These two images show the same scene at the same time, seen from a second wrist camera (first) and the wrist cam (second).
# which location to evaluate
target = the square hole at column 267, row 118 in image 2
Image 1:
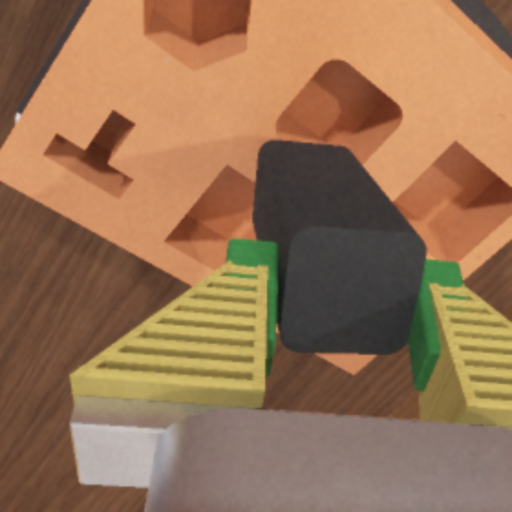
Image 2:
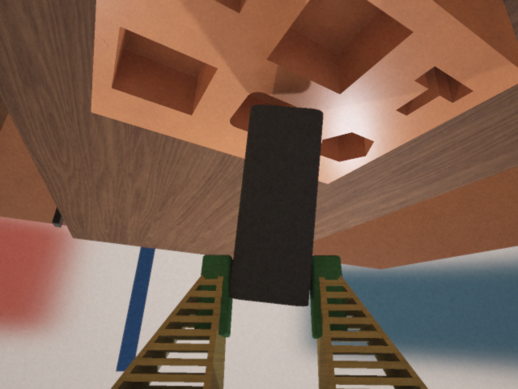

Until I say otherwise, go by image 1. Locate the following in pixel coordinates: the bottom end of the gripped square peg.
(303, 190)
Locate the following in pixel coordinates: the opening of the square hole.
(339, 122)
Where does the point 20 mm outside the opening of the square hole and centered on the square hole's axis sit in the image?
(345, 155)
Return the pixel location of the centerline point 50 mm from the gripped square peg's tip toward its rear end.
(335, 258)
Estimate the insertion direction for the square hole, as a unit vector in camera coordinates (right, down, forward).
[-0.08, -0.63, 0.77]
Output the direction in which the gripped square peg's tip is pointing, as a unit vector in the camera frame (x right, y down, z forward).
[-0.19, -0.44, 0.88]
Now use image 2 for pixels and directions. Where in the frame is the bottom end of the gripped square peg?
(286, 121)
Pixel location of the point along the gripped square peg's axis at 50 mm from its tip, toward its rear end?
(274, 245)
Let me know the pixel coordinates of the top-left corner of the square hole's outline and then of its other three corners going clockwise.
(253, 88), (311, 112), (277, 142), (226, 124)
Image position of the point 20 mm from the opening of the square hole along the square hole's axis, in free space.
(265, 155)
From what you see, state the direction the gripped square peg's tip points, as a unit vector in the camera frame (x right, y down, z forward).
[0.10, -0.98, 0.14]
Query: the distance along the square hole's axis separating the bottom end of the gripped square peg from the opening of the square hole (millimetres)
13 mm
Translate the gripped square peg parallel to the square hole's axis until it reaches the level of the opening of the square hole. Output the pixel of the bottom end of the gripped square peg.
(287, 95)
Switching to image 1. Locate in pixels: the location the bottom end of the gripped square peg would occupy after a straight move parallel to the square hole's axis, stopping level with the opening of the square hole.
(300, 168)
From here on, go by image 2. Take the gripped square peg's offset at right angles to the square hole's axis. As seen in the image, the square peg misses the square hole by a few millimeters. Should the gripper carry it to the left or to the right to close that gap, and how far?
To the left, 8 mm
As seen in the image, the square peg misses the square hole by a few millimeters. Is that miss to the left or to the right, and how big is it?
To the right, 8 mm
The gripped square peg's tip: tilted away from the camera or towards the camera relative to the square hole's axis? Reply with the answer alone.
towards
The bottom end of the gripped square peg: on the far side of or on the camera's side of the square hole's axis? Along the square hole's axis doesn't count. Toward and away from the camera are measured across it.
camera's side
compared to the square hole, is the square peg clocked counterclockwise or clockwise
counterclockwise
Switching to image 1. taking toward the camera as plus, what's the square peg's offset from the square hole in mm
-13 mm
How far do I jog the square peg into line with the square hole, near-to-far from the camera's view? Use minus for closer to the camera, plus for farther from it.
-13 mm
